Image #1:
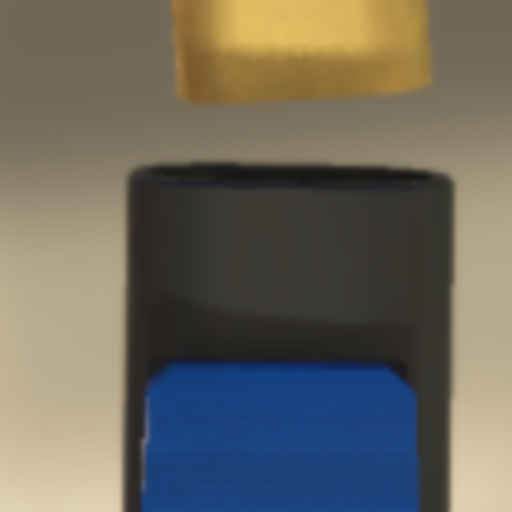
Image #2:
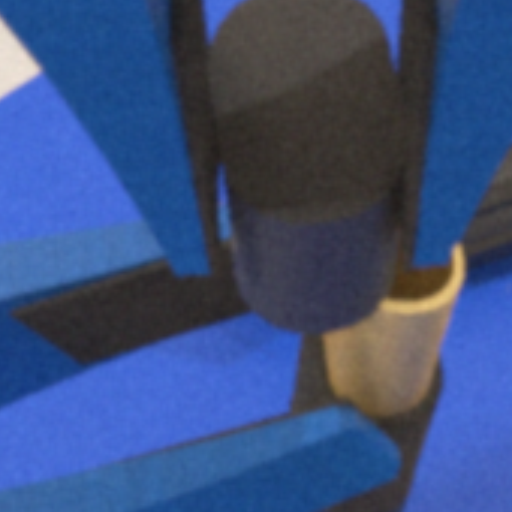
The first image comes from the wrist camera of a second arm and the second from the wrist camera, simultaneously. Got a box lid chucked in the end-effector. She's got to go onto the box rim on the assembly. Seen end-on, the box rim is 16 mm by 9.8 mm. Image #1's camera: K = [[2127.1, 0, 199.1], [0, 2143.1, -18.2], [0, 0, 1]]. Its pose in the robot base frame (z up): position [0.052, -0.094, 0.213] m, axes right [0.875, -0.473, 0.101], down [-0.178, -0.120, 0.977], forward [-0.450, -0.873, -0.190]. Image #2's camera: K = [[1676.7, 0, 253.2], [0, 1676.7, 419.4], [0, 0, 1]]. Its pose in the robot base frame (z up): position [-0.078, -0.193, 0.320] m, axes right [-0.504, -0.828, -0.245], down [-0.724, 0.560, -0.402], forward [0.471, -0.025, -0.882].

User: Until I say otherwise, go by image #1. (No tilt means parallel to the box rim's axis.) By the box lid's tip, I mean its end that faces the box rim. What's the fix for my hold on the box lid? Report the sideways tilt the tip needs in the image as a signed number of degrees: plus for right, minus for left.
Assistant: -5°

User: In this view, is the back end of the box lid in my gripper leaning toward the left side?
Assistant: Yes

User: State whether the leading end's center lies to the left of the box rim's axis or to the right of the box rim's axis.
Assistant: Left

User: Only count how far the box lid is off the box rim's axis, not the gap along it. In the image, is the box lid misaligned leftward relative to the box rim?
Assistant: Yes

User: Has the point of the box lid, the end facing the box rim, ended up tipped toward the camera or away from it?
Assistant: Away from it

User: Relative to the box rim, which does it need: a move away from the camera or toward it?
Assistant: away

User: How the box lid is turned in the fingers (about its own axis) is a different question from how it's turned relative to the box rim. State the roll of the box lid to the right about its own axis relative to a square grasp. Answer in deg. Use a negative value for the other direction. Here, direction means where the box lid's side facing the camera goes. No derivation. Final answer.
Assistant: -6
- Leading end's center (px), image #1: x=290, y=173
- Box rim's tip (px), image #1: x=304, y=88
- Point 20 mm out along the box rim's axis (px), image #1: x=324, y=396
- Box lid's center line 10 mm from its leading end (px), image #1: x=287, y=340
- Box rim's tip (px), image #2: x=400, y=230
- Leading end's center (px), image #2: x=310, y=227
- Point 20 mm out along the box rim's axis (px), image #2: x=431, y=98
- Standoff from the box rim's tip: 3.8 mm
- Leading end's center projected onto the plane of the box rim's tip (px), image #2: x=307, y=250
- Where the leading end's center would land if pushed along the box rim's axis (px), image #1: x=286, y=109

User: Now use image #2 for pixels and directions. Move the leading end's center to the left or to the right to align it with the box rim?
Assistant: Right
